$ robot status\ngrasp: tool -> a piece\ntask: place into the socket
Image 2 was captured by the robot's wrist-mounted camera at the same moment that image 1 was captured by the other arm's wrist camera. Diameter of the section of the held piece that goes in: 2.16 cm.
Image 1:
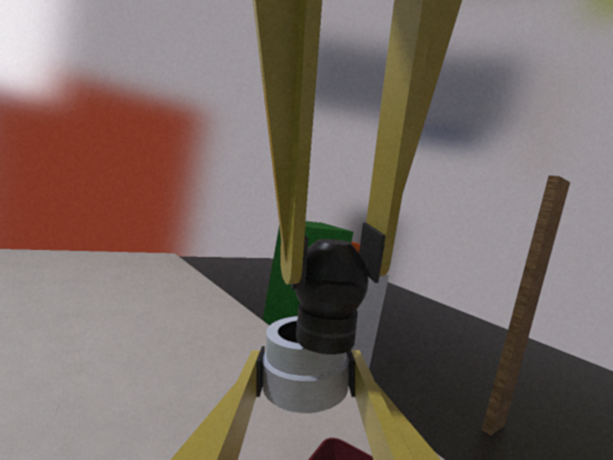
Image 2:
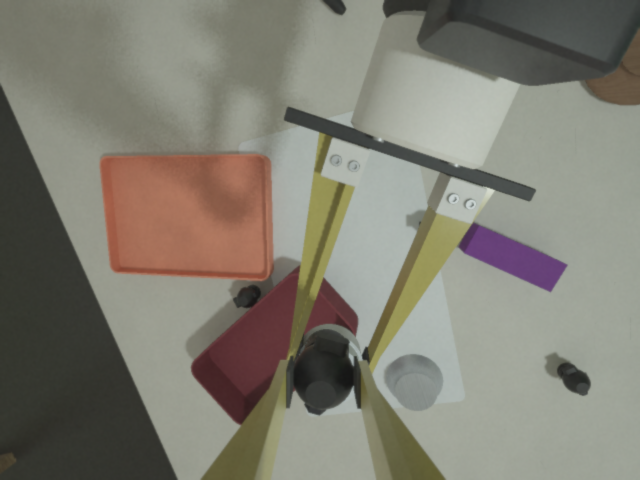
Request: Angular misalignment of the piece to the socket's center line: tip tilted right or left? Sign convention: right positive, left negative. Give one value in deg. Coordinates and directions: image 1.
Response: -4

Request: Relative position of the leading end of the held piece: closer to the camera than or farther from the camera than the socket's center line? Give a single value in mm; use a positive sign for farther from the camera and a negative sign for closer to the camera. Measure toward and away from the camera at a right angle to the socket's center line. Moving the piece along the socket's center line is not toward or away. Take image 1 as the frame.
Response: -16

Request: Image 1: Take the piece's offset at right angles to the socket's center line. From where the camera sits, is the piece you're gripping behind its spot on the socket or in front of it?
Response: In front
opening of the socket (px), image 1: [306, 330]
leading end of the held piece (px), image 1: [324, 341]
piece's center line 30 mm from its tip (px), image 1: [332, 260]
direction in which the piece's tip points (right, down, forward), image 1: [-0.08, 0.99, 0.11]
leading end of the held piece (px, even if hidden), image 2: [327, 348]
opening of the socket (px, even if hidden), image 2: [329, 377]
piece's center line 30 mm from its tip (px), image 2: [322, 384]
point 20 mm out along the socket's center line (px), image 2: [330, 402]
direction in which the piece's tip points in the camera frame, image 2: [0.09, -0.21, 0.97]
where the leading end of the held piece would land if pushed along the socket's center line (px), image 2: [327, 345]
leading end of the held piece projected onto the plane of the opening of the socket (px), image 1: [324, 349]

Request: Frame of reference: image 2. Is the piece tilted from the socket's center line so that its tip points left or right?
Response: right

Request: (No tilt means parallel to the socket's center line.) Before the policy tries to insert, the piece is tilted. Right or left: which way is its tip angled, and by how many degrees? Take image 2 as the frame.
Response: Right, 4 degrees
